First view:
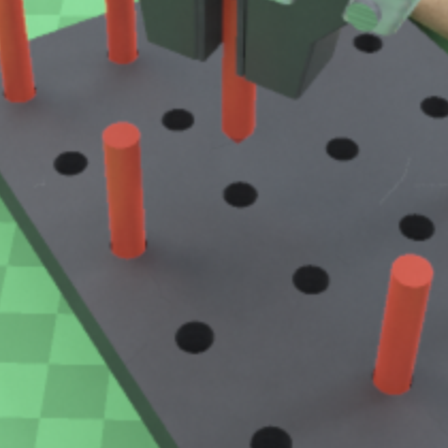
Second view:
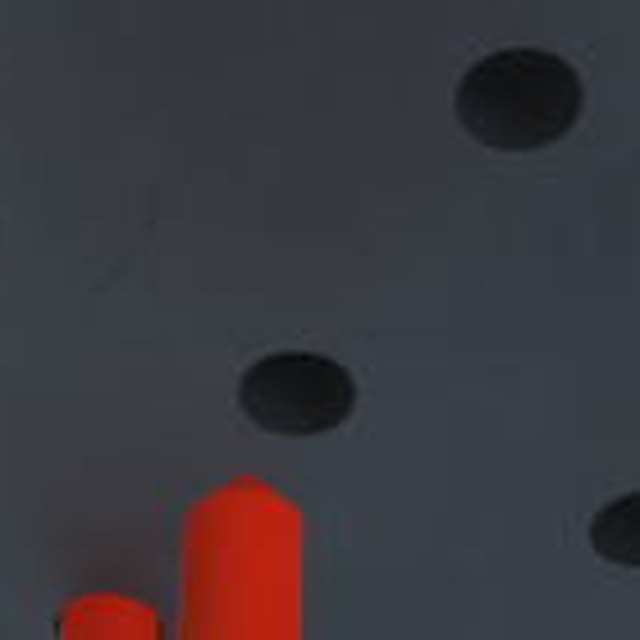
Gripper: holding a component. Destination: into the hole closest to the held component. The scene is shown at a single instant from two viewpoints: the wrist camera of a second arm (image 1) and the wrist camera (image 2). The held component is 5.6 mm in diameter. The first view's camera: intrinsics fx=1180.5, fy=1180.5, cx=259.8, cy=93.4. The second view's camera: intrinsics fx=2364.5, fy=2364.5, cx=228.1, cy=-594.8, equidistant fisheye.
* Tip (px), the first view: (237, 141)
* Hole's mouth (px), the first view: (240, 194)
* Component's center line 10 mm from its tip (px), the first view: (238, 98)
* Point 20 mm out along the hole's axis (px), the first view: (242, 111)
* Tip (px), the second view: (246, 481)
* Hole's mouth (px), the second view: (297, 394)
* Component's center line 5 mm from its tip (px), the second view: (242, 553)
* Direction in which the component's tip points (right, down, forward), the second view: [0.04, -0.31, 0.95]
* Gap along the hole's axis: 9.7 mm
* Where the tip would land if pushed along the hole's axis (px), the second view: (252, 354)
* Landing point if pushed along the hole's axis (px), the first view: (236, 179)
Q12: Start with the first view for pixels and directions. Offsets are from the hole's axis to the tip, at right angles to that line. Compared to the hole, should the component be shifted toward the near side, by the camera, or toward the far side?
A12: Toward the near side, 3.6 mm.
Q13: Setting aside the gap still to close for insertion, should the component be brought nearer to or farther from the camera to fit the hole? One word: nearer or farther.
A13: nearer
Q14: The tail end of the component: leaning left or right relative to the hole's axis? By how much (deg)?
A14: 0.0 degrees
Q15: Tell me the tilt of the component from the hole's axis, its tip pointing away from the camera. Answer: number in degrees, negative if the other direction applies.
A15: 0.0
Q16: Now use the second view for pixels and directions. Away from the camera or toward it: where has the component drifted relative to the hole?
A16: Toward it
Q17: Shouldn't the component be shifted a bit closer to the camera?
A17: No
